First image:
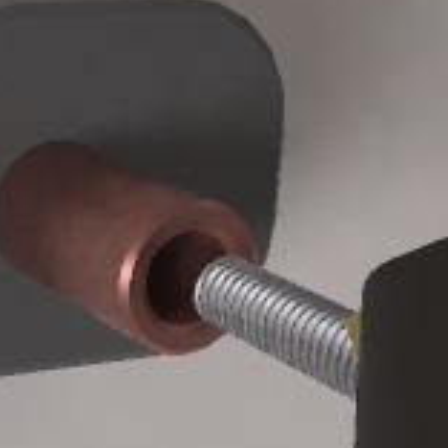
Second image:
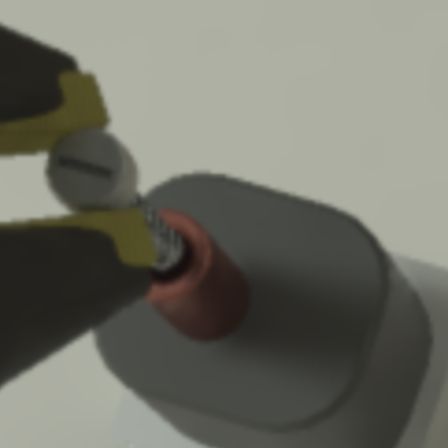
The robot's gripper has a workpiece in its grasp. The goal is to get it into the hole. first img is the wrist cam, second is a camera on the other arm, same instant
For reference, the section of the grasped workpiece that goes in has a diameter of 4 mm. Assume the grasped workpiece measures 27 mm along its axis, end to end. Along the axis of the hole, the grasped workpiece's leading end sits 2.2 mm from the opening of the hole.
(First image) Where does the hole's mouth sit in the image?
(192, 280)

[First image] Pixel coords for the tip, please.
(223, 289)

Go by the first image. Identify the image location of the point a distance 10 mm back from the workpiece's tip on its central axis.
(332, 344)

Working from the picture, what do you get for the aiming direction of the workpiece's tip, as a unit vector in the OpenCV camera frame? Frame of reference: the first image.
[-0.40, -0.34, 0.85]

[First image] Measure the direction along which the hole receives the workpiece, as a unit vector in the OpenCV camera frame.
[-0.40, -0.34, 0.85]

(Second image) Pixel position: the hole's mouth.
(163, 253)

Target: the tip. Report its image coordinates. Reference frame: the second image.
(163, 248)

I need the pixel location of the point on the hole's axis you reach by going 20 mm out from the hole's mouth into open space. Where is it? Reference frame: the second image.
(106, 194)

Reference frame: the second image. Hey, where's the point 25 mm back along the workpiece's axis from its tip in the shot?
(90, 172)

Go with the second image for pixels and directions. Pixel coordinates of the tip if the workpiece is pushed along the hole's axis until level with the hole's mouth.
(169, 254)

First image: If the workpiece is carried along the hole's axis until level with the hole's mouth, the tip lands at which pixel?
(201, 278)

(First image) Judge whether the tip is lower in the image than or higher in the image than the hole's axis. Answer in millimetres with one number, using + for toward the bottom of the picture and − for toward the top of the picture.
0
